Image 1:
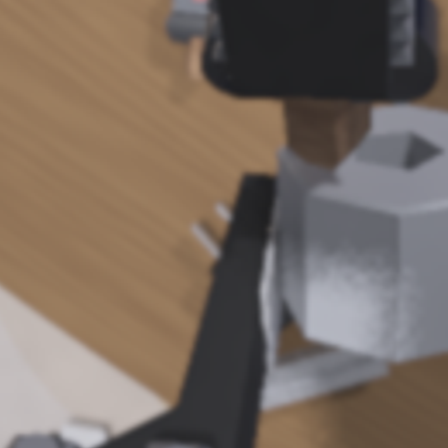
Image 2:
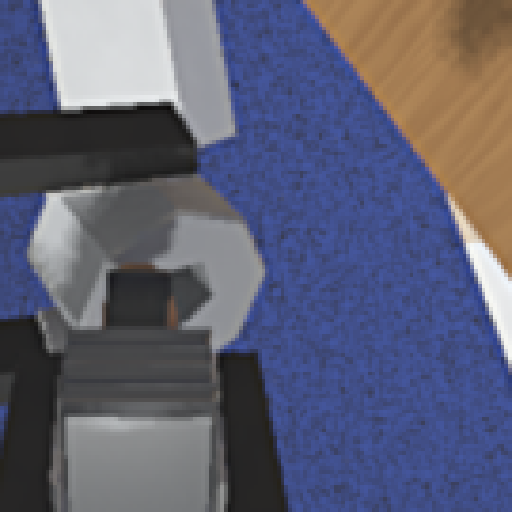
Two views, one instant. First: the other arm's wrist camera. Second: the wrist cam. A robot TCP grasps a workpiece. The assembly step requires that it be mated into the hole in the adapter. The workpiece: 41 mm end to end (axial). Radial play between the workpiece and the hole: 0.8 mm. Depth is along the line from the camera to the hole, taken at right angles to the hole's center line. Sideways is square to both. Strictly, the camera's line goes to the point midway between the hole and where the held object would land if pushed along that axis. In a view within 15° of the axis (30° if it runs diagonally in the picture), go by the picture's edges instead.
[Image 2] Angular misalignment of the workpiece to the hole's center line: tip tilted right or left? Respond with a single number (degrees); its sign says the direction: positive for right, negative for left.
22
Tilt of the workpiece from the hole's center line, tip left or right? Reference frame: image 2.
Right
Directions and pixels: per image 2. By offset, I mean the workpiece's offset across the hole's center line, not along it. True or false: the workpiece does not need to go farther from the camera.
False
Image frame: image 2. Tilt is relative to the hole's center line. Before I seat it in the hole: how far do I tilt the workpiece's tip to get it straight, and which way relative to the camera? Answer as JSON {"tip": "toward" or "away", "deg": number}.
{"tip": "toward", "deg": 15}
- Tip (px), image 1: [327, 151]
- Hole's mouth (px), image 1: [396, 149]
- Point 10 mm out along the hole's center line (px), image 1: [398, 77]
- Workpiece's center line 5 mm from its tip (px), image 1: [325, 124]
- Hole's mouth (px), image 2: [179, 295]
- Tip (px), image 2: [138, 278]
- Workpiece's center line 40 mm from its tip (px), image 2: [138, 468]
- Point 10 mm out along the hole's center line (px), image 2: [211, 331]
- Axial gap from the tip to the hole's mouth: 0.004 m
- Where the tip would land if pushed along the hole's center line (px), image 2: [128, 265]
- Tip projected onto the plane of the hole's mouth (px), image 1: [327, 177]
